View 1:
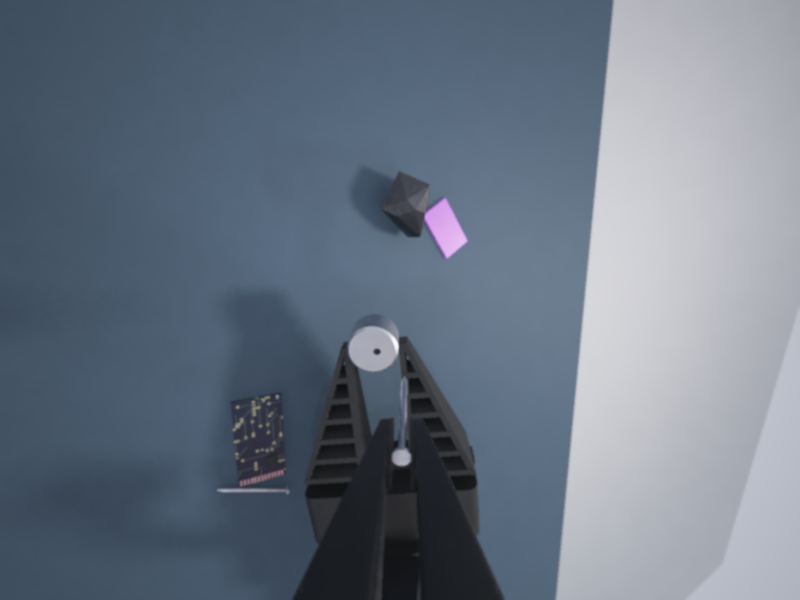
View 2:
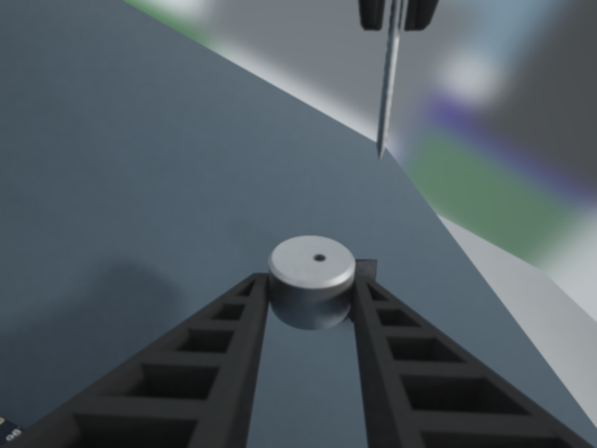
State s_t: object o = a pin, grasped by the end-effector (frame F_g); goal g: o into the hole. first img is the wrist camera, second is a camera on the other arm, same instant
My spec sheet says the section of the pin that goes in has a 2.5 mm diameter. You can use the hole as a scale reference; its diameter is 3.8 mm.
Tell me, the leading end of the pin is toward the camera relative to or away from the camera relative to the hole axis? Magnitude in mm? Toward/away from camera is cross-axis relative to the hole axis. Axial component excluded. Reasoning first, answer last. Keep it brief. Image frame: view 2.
View 2: tip at (379, 159), hole at (319, 257)
View 1: tip at (404, 376), hole at (377, 351)
Let g be the gap along the axis, d the offset away from view 2's camera, and s the offset to the right in view 2
s ≈ 13.4 mm
In view 2 it looks 25.3 mm out along the axis: 0.82 g + 0.57 d - 0.05 s = 25.3
In view 1 it looks 8.1 mm out along the axis: 0.49 g - 0.86 d - 0.13 s = 8.1
Solving: g = 28.4 mm, d = 4.7 mm
Answer: away, 4.7 mm

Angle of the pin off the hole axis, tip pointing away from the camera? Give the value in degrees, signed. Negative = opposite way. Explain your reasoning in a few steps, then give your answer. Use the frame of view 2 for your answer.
If it were straight, the pin would be seen about 73° from end-on
It's seen about 76° from end-on
Its tail end leans 76 - 73 = 3° away from the camera, so its tip points toward the camera
Answer: -3
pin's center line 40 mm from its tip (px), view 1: (401, 449)
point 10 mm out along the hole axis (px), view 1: (375, 362)
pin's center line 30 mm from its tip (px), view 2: (395, 18)
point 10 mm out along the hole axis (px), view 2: (321, 227)
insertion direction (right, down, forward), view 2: [-0.01, 0.87, 0.49]
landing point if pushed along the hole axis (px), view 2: (366, 253)
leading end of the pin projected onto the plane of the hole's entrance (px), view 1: (404, 343)

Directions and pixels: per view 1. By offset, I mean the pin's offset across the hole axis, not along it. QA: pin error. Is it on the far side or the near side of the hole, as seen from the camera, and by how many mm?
Near side, 5.7 mm
